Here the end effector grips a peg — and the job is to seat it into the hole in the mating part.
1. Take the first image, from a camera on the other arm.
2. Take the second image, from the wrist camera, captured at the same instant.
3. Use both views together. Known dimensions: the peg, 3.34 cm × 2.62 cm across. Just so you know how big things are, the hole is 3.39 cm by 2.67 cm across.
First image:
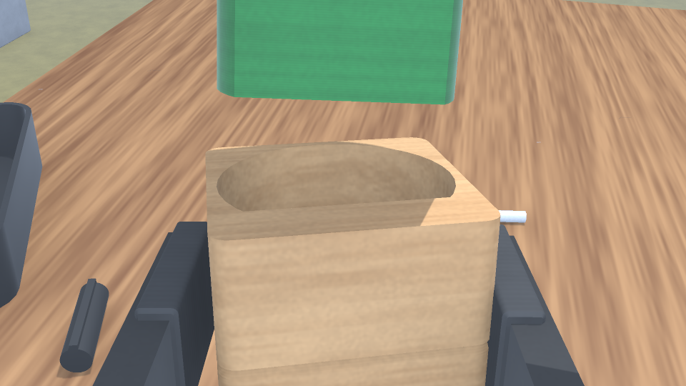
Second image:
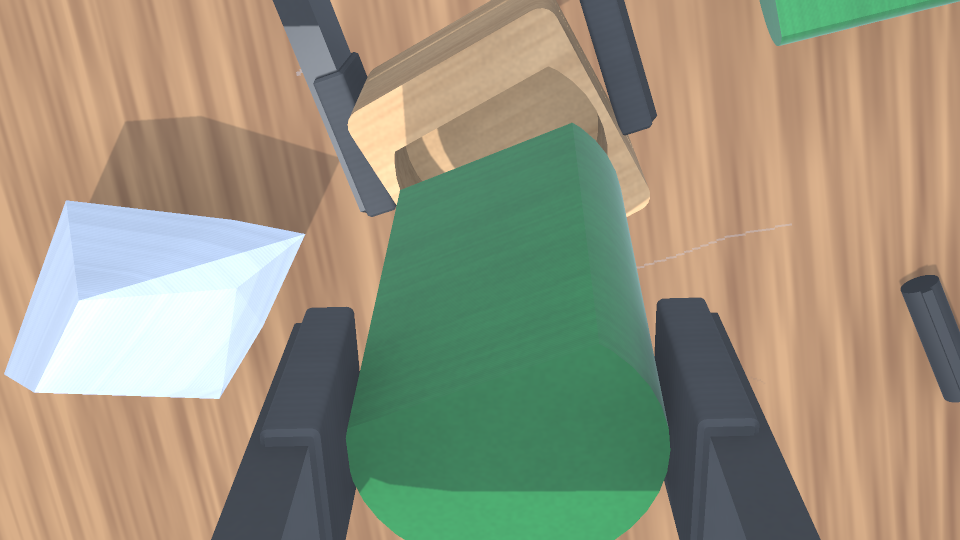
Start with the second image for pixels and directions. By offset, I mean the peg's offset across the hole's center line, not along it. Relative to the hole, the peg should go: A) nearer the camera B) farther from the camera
A
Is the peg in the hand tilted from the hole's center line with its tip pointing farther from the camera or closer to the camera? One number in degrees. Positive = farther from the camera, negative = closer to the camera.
-5
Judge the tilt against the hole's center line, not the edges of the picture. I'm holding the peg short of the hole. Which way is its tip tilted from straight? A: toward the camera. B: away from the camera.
A
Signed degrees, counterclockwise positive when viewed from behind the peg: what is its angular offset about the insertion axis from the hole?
-6
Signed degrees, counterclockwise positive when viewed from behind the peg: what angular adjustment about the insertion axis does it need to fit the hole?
+6
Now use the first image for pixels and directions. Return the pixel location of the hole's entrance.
(336, 179)
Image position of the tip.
(335, 90)
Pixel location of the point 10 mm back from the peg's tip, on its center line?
(339, 18)
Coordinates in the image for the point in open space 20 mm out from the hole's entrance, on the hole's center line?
(335, 38)
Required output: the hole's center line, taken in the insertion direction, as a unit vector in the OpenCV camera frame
[0.00, 0.93, 0.36]
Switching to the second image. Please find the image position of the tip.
(509, 210)
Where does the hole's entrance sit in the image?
(501, 161)
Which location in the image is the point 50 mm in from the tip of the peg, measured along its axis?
(507, 427)
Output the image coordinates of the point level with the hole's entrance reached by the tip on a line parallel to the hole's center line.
(509, 182)
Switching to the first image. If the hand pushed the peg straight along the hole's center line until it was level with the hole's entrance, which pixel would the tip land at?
(336, 170)
